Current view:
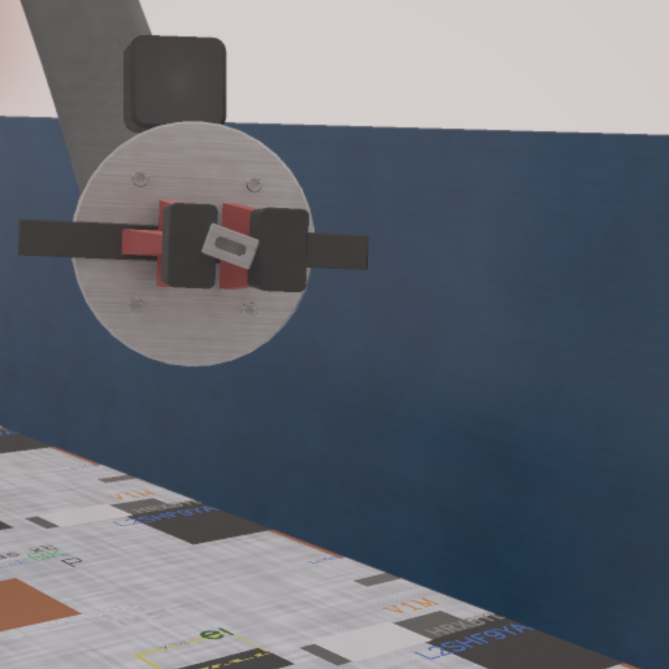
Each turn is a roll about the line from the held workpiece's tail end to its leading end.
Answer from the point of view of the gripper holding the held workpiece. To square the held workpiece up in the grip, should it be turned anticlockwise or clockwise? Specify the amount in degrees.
18° clockwise

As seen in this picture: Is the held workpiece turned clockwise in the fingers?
Yes

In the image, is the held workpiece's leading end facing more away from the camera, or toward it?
Toward

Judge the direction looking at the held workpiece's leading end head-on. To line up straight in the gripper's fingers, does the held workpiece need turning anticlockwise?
Yes

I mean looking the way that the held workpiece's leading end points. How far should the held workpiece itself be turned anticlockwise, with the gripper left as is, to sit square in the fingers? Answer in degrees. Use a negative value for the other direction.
-18
